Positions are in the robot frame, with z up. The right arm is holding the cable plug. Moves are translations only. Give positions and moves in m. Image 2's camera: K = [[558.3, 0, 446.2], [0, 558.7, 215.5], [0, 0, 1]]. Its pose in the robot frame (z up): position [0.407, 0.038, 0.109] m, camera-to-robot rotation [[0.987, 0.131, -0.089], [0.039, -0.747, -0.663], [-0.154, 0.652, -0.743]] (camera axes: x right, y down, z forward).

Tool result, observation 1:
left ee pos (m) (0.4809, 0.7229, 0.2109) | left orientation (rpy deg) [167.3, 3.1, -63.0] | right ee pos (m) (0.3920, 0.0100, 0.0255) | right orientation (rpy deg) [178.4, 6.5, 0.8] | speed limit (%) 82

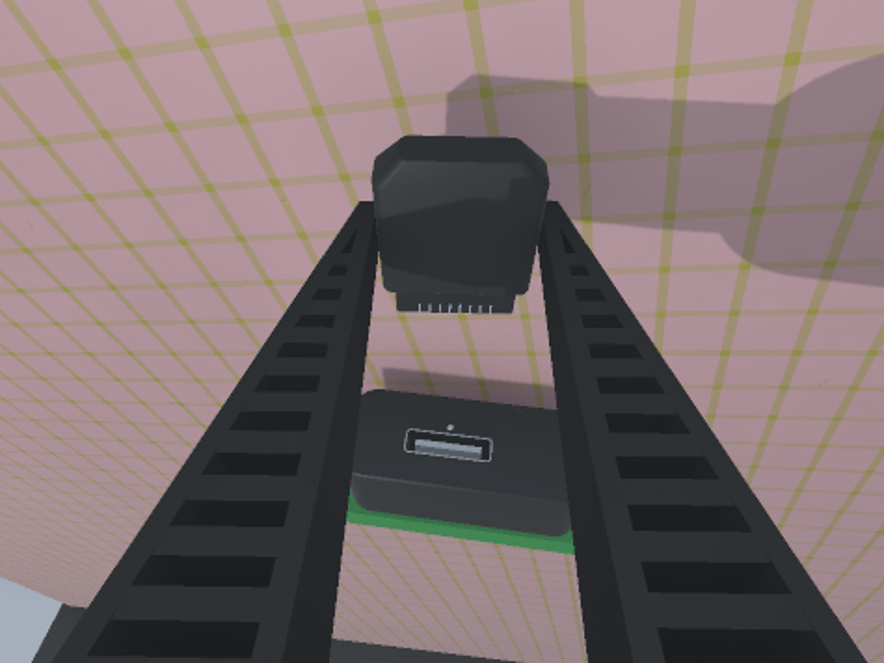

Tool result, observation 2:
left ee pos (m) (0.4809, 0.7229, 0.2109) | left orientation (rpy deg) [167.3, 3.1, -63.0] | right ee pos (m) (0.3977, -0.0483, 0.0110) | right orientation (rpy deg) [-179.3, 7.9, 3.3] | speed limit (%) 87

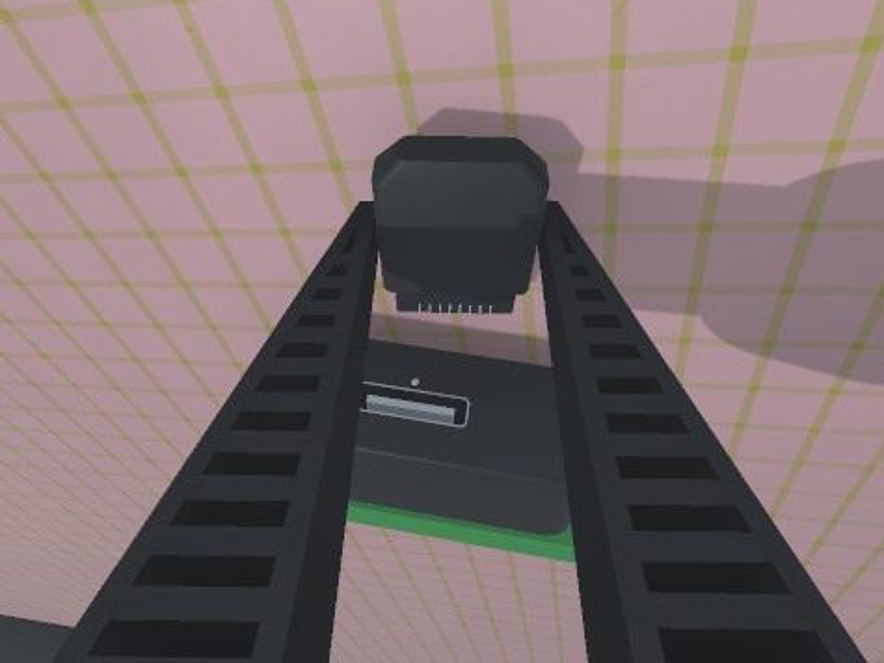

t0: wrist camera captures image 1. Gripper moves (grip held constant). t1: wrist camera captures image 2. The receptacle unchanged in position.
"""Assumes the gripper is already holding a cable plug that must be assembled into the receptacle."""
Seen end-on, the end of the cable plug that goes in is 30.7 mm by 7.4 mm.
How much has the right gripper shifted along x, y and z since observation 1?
(0.0057, -0.0583, -0.0145)

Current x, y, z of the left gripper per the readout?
(0.4809, 0.7229, 0.2109)
